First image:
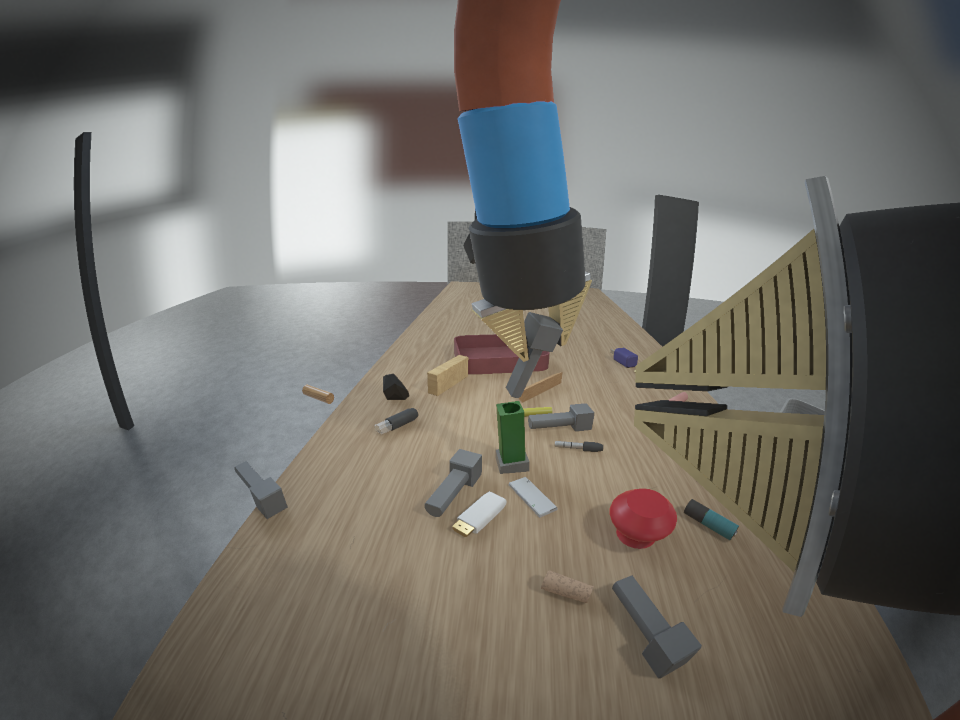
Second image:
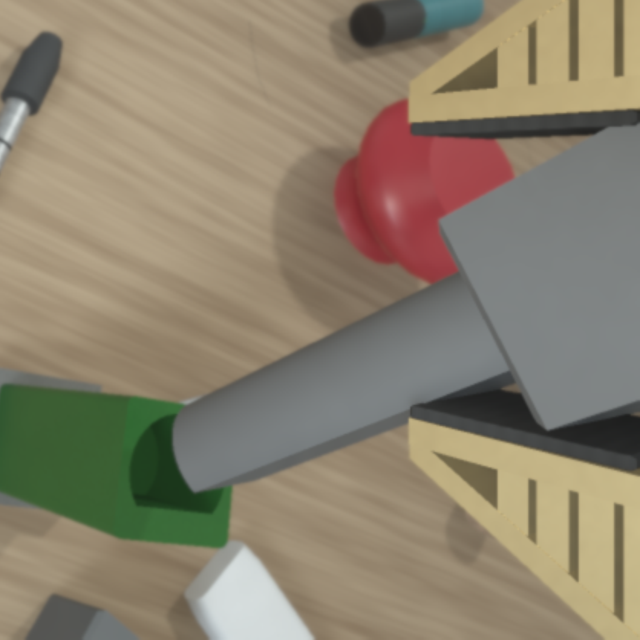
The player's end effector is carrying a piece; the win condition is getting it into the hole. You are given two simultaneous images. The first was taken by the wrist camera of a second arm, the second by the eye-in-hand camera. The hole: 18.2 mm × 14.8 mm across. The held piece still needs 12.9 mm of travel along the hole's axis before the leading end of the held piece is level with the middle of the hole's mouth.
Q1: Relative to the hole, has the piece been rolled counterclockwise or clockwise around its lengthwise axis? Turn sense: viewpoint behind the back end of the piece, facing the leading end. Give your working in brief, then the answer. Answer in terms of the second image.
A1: Across its leading end, its midline runs from (199, 416) to (226, 496)
Matched to the hole, that would run from (205, 416) to (220, 496)
So it's rolled about 13° counterclockwise
Answer: Counterclockwise

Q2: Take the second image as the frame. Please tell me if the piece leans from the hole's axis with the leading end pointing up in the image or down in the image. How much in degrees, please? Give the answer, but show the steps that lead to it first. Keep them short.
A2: Leading end at (212, 455)
50 mm back along its center line: (538, 318)
If it were straight, that would be at (535, 515)
The difference has a component of 203.6 px up in the image
At about 10.1 px/mm, that's 203.6 / 10.1 = 20.2 mm
Its back end leans asin(20.2 / 50) = 24° that way, so its leading end points down in the image
Answer: Down, 24°

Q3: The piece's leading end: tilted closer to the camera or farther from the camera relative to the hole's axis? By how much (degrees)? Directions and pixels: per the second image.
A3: Closer, 7°

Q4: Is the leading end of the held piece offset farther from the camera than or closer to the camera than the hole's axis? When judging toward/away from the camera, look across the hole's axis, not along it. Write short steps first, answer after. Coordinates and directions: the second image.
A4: The second image: leading end at (212, 455), hole at (178, 472)
The first image: leading end at (512, 392), hole at (509, 408)
Let g be the gap along the axis, d the offset away from the second image's camera, and s the offset downward in the second image
s ≈ -3.5 mm
In the second image it looks 4.4 mm out along the axis: 0.57 g + 0.82 d + 0.02 s = 4.4
In the first image it looks 13.1 mm out along the axis: 0.87 g - 0.49 d - 0.06 s = 13.1
Solving: g = 12.9 mm, d = -3.5 mm
Answer: Closer

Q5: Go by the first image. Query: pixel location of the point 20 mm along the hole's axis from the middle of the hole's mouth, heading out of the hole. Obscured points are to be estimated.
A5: (508, 387)

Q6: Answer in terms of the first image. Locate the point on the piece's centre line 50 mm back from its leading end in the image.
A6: (535, 343)

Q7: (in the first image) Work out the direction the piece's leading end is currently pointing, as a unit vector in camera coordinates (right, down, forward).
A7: [-0.34, 0.84, 0.43]

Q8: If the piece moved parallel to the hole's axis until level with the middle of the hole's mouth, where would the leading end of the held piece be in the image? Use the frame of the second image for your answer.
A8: (163, 446)

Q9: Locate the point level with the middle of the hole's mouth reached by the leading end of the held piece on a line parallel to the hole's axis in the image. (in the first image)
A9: (513, 405)
